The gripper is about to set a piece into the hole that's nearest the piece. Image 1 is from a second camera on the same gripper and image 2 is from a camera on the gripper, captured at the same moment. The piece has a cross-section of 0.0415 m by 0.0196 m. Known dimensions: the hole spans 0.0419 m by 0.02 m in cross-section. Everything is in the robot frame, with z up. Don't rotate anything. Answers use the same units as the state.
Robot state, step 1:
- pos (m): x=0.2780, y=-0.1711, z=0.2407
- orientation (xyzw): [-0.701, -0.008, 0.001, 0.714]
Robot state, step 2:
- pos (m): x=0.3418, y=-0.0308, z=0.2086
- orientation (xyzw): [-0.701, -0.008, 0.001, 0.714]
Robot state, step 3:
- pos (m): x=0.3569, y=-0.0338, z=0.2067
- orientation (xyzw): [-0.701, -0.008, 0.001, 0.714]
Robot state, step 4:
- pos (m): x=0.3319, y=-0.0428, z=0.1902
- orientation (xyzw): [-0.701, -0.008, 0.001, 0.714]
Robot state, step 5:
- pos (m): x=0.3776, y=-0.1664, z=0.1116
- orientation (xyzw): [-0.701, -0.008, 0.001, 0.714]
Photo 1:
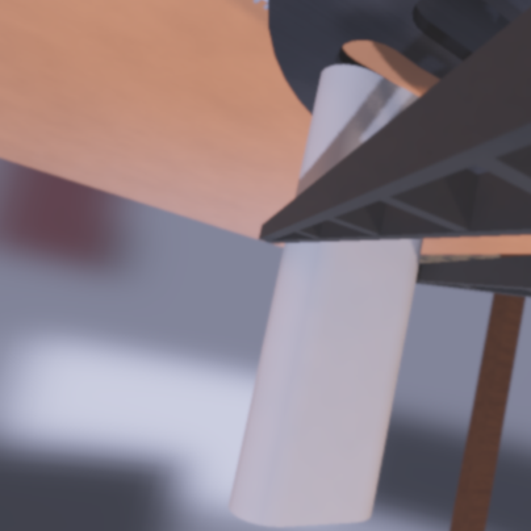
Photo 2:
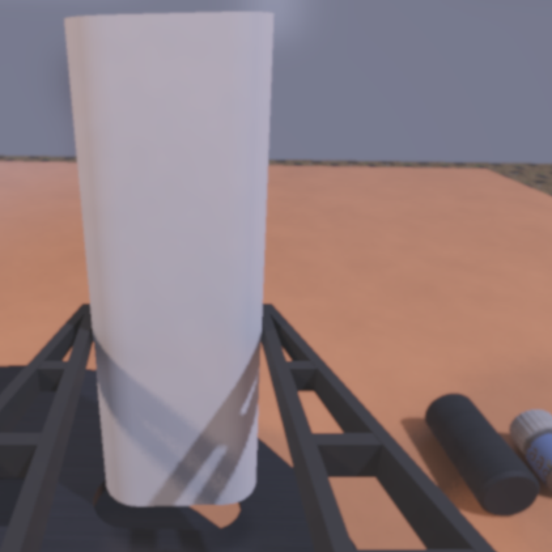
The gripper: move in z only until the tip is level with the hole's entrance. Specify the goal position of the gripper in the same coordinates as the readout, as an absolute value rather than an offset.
x=0.3776, y=-0.1664, z=0.1035
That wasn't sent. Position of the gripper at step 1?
x=0.2780, y=-0.1711, z=0.2407
